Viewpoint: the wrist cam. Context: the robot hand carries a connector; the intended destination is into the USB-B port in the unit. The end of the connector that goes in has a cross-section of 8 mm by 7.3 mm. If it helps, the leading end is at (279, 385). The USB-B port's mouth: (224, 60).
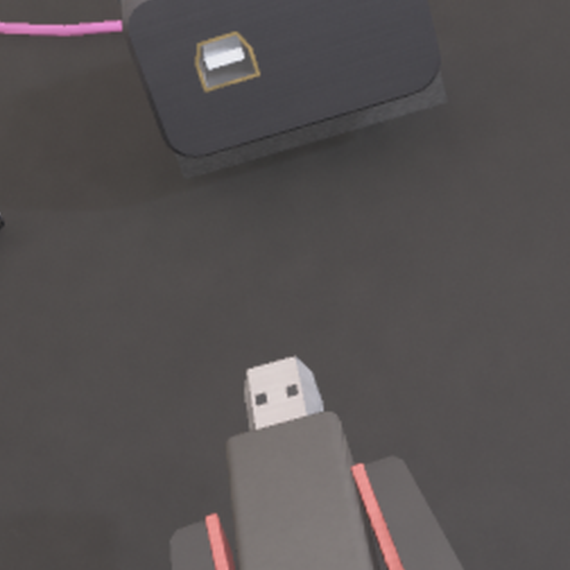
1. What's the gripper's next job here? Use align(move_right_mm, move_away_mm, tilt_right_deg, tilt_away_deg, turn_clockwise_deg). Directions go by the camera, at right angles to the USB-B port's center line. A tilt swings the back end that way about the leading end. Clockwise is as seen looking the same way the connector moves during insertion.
align(0.1, 0.0, 0, 0, 0)
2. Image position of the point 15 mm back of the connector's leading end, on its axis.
(295, 479)
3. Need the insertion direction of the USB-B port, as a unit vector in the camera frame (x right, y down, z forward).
[-0.04, -0.51, 0.86]
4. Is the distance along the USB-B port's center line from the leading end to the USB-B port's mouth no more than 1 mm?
no
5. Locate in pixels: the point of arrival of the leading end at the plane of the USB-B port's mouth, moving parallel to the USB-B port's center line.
(224, 60)
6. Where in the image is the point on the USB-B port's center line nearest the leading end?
(280, 385)
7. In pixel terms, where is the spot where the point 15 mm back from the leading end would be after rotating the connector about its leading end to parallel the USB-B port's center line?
(295, 479)
